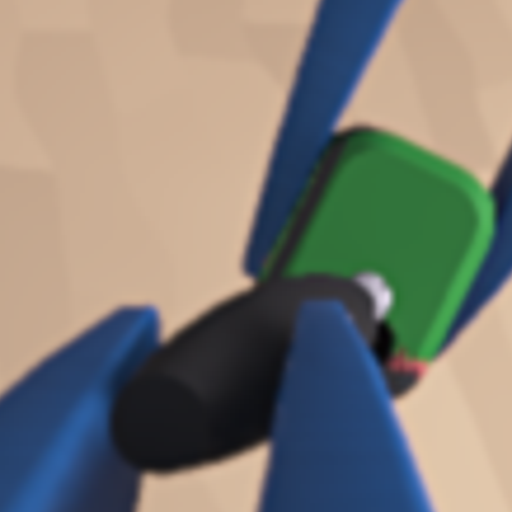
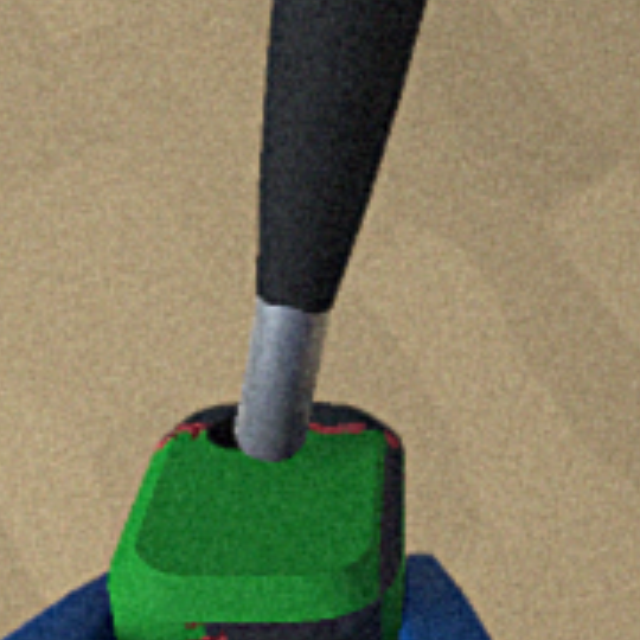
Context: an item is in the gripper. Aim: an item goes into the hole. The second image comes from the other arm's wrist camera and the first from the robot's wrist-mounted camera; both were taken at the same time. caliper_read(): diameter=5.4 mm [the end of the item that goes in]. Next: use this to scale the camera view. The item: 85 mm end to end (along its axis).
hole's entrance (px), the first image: [367, 341]
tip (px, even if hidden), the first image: [365, 297]
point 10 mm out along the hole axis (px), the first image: [375, 358]
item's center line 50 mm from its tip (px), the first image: [280, 350]
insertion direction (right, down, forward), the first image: [-0.10, 0.01, 1.00]
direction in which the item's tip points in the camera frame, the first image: [0.11, 0.07, 0.99]
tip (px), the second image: [268, 446]
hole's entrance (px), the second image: [244, 430]
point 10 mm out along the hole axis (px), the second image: [235, 317]
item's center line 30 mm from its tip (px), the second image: [338, 56]
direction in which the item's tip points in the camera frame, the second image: [-0.21, 0.88, 0.43]
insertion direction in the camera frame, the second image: [0.00, 0.88, 0.47]
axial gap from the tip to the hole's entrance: 1.0 mm
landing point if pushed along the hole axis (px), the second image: [269, 457]
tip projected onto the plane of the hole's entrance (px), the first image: [364, 296]

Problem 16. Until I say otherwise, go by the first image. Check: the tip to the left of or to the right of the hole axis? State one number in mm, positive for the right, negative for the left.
-0.3

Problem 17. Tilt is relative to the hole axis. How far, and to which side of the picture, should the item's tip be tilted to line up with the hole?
12° to the left

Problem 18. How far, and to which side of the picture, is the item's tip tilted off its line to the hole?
12° to the right

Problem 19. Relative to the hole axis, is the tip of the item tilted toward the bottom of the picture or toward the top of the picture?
down

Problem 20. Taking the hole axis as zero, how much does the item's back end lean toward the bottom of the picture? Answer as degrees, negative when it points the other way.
-4

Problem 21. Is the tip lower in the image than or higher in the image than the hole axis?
higher

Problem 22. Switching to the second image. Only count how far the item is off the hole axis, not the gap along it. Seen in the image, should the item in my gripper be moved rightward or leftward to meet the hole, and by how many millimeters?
Leftward, 1.7 mm

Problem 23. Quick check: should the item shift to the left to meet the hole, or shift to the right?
It should shift to the left.
